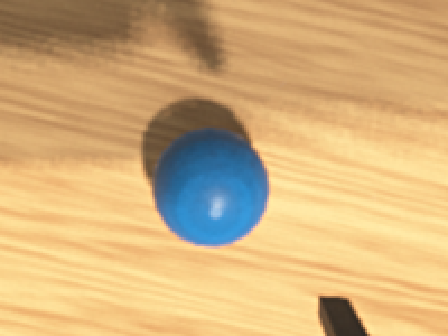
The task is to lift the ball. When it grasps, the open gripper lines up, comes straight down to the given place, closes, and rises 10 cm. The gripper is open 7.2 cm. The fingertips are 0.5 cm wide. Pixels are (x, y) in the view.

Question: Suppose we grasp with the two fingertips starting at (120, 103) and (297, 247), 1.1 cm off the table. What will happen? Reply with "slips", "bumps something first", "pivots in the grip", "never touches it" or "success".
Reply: success
